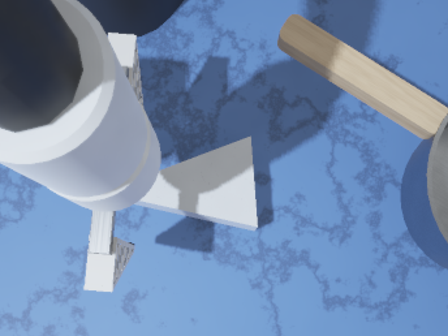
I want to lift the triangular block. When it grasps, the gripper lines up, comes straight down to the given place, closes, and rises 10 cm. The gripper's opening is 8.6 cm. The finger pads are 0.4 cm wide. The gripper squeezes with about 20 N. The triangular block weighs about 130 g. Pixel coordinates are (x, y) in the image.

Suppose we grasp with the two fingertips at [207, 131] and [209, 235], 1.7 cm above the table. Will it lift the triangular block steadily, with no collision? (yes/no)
yes
